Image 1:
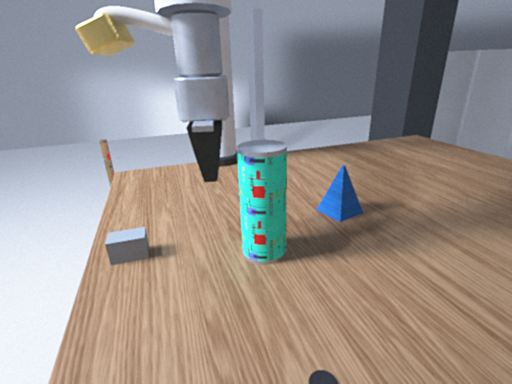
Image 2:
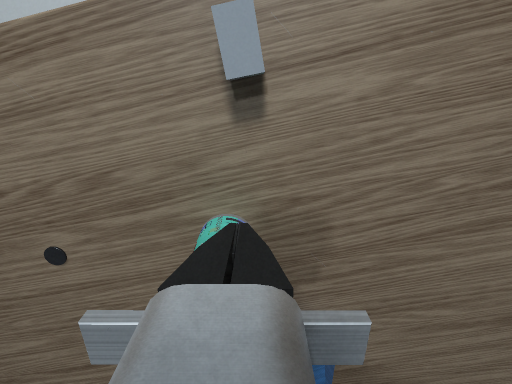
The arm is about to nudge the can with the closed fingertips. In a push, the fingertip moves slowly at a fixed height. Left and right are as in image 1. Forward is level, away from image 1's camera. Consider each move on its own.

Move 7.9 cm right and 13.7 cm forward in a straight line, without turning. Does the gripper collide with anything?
No.

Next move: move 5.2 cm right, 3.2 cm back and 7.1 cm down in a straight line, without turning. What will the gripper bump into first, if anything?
The can

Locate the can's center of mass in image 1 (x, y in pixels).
(263, 202)
